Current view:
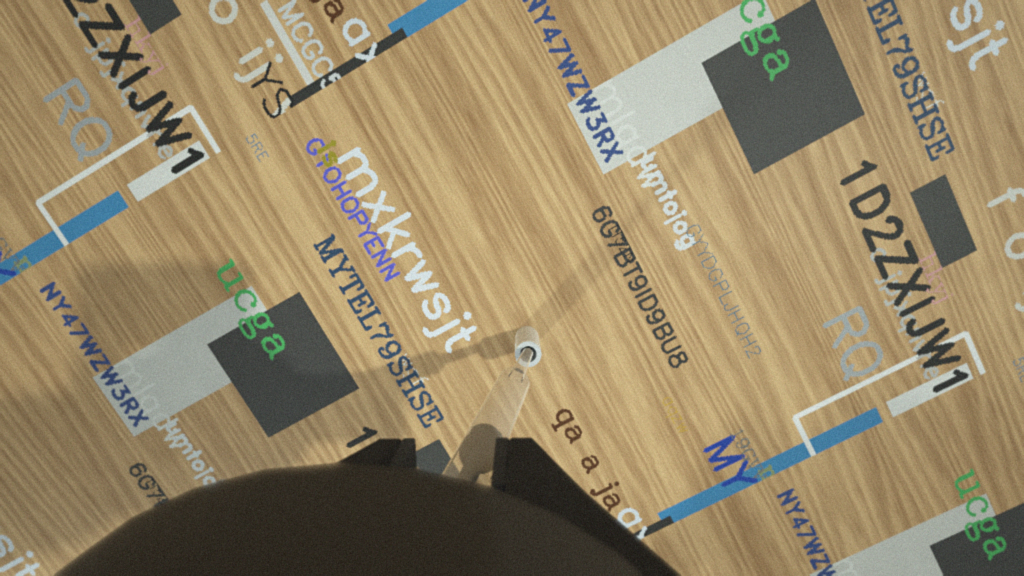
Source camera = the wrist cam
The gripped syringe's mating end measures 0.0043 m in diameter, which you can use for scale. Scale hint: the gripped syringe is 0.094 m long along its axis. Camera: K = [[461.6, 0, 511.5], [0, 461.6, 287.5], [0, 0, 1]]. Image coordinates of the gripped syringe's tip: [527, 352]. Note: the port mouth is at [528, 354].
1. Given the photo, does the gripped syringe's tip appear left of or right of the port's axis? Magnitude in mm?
0.1 mm left
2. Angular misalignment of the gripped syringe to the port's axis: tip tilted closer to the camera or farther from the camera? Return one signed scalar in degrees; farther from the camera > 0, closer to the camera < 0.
-4
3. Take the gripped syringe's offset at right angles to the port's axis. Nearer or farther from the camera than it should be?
nearer
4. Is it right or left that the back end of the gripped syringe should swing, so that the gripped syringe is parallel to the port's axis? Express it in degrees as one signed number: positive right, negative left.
+11
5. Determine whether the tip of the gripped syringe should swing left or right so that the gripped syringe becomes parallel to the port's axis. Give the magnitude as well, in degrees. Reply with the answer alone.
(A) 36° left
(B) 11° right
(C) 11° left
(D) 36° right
C
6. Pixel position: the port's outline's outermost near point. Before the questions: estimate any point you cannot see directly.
[527, 346]
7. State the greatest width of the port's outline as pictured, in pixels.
17
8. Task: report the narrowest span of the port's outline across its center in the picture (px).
16
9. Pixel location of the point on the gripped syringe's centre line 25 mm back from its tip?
[512, 384]
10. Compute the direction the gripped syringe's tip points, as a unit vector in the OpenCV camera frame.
[0.20, -0.21, 0.96]
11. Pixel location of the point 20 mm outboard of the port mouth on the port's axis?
[529, 373]
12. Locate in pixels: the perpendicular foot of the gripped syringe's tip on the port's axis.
[528, 356]
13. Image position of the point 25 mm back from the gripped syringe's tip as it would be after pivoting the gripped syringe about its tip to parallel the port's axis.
[529, 378]
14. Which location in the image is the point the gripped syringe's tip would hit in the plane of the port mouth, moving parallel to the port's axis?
[527, 350]
